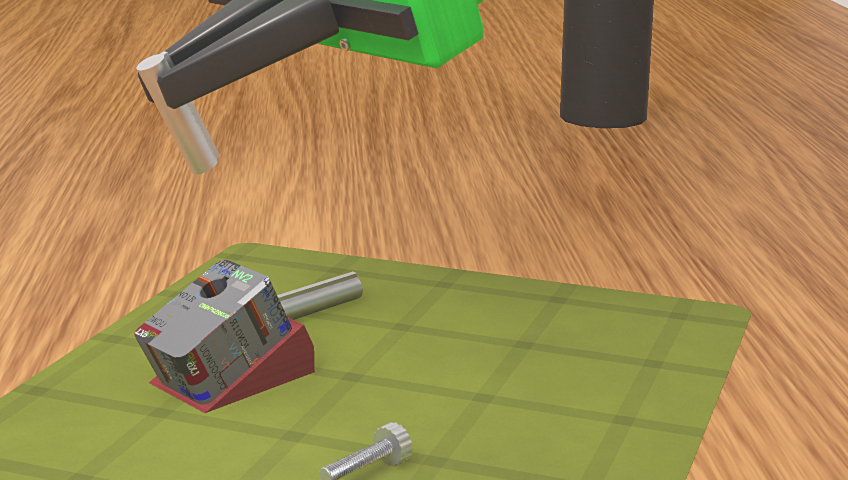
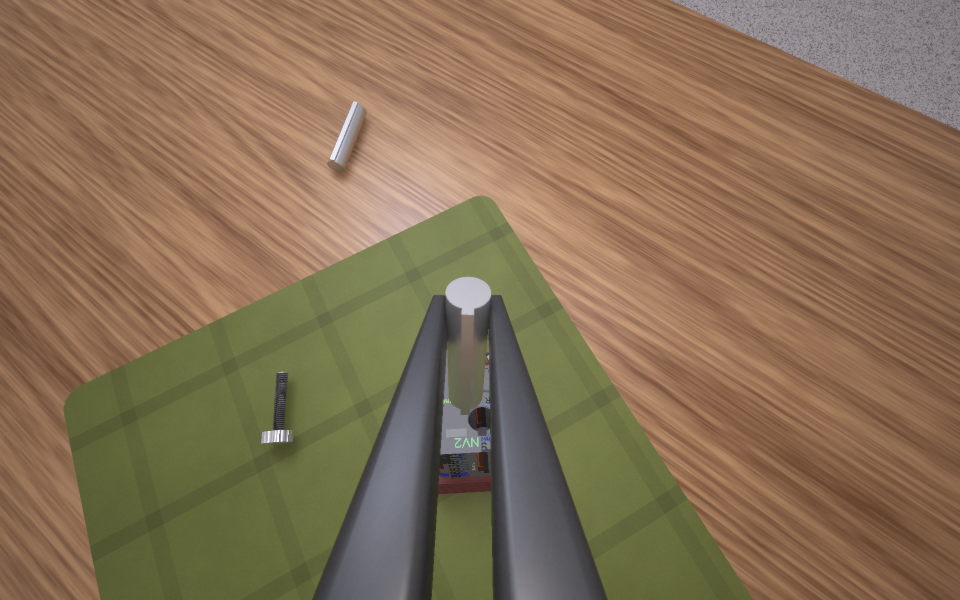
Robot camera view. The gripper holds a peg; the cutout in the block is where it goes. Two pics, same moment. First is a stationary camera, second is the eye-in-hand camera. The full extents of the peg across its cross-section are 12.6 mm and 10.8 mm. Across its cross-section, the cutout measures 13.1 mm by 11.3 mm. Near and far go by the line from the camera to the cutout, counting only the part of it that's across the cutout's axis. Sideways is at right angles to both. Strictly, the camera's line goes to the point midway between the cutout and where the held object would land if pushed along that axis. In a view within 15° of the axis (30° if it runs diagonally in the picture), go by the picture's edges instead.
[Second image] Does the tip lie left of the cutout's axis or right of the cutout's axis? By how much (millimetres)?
4.9 mm left
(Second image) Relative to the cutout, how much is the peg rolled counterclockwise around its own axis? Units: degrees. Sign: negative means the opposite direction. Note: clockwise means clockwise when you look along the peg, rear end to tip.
-2
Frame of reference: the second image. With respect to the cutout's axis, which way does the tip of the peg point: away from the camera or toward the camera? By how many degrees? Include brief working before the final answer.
Tip at (465, 394)
30 mm back along its center line: (467, 334)
If it were straight, that would be at (458, 334)
The difference has a component of 0.9 px toward the camera
At about 2.92 px/mm, that's 0.9 / 2.92 = 0.3 mm
Its rear end leans asin(0.3 / 30) = 1° that way, so its tip points away from the camera
So: 1° away
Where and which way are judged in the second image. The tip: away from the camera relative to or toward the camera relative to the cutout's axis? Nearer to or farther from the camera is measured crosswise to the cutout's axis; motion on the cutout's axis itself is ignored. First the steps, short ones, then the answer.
The second image: tip at (465, 394), cutout at (481, 418)
The first image: tip at (204, 166), cutout at (213, 287)
Let g be the gap along the axis, d the offset away from the second image's camera, and s the offset to the right in the second image
s ≈ -4.9 mm
In the second image it looks 7.7 mm out along the axis: 0.48 g + 0.88 d + 0.02 s = 7.7
In the first image it looks 42.4 mm out along the axis: 0.84 g - 0.25 d + 0.48 s = 42.4
Solving: g = 48.1 mm, d = -17.4 mm
So: toward
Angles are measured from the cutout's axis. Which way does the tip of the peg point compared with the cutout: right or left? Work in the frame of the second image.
Left
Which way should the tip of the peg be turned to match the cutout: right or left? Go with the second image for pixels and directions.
Right
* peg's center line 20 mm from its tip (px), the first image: (181, 121)
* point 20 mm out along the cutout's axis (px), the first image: (193, 248)
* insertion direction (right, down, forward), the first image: [0.29, 0.77, 0.57]
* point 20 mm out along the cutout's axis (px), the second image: (479, 393)
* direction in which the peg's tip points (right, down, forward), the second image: [-0.04, 0.69, 0.72]
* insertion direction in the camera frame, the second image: [0.04, 0.69, 0.72]
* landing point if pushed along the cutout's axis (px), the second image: (473, 459)
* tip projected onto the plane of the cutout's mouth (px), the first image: (250, 263)
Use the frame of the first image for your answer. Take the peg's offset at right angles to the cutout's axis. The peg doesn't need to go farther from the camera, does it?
No, it doesn't.
